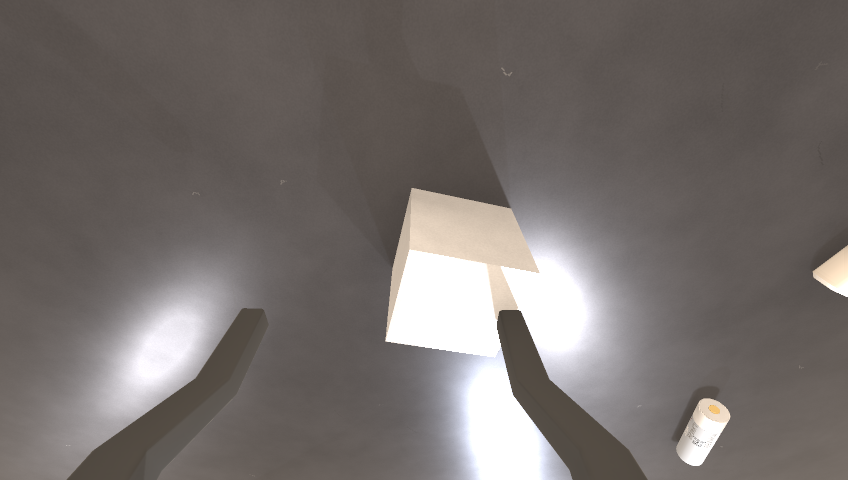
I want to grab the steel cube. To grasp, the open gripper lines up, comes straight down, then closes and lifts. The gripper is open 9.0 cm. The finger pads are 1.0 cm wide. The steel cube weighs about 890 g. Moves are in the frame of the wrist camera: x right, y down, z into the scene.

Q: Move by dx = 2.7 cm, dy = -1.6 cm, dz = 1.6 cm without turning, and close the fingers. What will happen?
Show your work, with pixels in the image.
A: Open fingertips: (345, 273) and (551, 275)
Their height above the table: 2.8 cm
Way in: clear.
The fingers overlap it by 2.0 cm from their tips.
Width at the pads: 5.0 cm
Once gripped, the pads press on it about 10° from head-on.
Weight: about 890 g
Center of mass: (452, 270), 0.1 cm horizontally from the middle of where it's gripped
The pads can hold that.
Answer: It's held firmly, and lifts cleanly.
